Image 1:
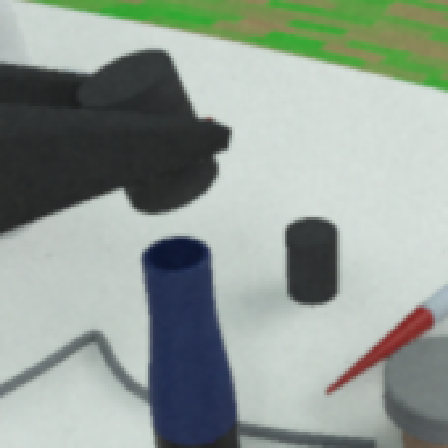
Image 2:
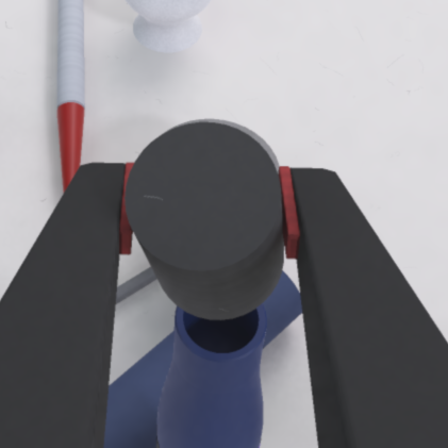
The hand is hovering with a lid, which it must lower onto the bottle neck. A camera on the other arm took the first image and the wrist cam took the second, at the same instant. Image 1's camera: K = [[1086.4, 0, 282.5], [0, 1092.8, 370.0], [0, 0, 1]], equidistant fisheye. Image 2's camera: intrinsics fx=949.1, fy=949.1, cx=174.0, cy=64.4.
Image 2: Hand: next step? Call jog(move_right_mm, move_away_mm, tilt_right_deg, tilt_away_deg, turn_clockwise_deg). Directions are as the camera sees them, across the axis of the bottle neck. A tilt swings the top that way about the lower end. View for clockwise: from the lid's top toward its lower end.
jog(1.4, -2.1, 6, 16, 0)
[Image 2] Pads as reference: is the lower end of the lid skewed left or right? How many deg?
7 degrees right
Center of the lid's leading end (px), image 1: (174, 184)
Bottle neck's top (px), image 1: (175, 254)
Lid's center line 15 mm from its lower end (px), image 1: (146, 125)
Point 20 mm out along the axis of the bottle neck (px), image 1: (167, 170)
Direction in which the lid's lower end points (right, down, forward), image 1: [0.31, 0.68, 0.66]
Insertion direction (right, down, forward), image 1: [0.04, 0.78, 0.63]
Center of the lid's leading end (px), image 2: (218, 254)
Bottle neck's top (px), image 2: (220, 317)
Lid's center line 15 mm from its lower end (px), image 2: (210, 222)
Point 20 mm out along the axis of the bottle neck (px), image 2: (228, 251)
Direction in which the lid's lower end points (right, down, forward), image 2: [0.12, 0.46, 0.88]
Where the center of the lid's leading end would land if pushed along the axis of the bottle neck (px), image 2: (213, 304)
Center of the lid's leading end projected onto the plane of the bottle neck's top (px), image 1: (181, 247)
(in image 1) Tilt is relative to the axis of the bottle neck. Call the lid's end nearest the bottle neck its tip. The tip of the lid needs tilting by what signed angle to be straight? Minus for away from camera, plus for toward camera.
+3°
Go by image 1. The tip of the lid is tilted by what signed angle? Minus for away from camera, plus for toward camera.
-3°
